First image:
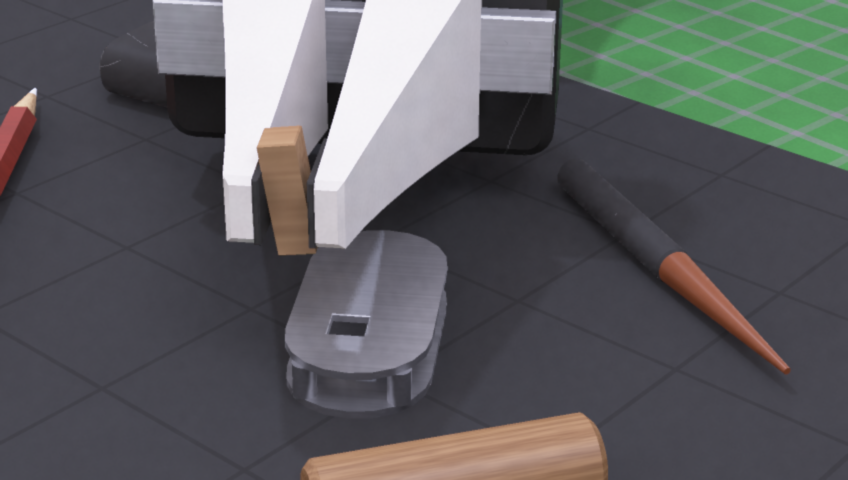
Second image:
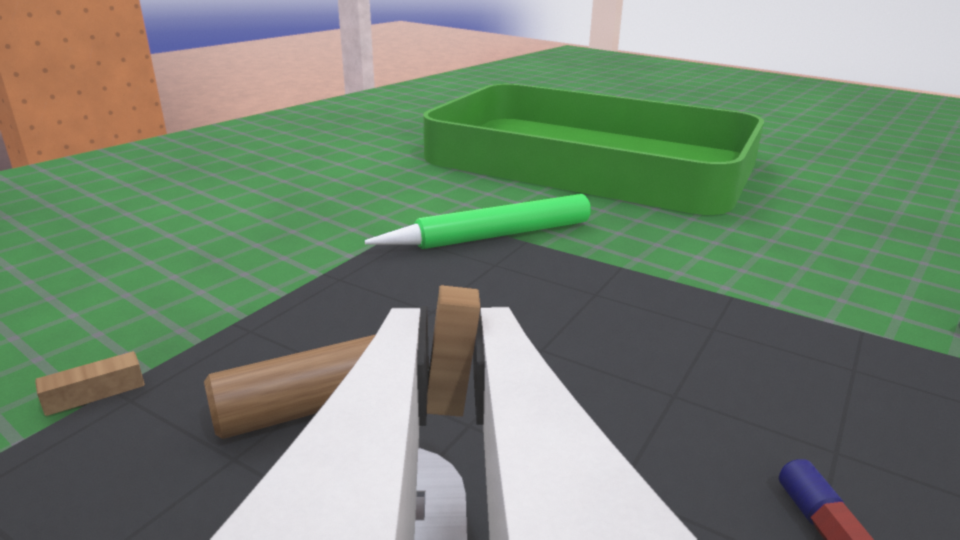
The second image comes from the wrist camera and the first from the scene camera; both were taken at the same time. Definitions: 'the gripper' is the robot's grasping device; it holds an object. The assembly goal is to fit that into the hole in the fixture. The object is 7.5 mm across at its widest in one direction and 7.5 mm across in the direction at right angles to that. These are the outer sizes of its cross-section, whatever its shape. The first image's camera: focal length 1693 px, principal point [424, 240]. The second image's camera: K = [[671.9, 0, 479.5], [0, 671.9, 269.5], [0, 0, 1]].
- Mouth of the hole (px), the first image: [348, 324]
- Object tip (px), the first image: [300, 245]
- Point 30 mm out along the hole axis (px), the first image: [345, 195]
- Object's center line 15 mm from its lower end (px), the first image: [287, 179]
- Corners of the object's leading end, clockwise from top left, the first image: [285, 236], [322, 234], [316, 254], [278, 256]
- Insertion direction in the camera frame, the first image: [-0.01, 0.88, 0.48]
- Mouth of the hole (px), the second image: [405, 505]
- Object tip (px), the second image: [443, 405]
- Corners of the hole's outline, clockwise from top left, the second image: [388, 491], [424, 491], [423, 519], [385, 520]
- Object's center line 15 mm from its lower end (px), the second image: [453, 340]
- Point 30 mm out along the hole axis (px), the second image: [399, 389]
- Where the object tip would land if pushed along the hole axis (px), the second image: [445, 483]
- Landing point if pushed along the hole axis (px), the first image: [303, 337]
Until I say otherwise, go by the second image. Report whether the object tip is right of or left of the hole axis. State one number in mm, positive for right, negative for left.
8.5
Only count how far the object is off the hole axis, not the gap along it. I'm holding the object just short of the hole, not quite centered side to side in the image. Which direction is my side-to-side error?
Rightward.
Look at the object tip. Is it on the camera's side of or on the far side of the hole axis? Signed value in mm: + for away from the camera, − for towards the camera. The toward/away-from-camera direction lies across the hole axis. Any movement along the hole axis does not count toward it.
5.5
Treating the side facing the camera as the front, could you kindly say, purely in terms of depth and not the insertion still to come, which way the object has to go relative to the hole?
Toward the front
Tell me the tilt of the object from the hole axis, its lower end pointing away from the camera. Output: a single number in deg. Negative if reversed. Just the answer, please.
-3
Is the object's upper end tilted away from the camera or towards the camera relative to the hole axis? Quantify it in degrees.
3° away
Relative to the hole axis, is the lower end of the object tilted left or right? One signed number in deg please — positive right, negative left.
-8
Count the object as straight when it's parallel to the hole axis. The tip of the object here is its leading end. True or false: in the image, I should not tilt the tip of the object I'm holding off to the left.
True
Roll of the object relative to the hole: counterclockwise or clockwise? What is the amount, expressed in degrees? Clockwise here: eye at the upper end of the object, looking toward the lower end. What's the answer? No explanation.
0°
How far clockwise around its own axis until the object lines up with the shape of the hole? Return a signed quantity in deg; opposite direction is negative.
0
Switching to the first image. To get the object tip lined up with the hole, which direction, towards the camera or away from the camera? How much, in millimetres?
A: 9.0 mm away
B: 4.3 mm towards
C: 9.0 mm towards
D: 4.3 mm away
D
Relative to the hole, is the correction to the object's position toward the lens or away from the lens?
Away from the lens
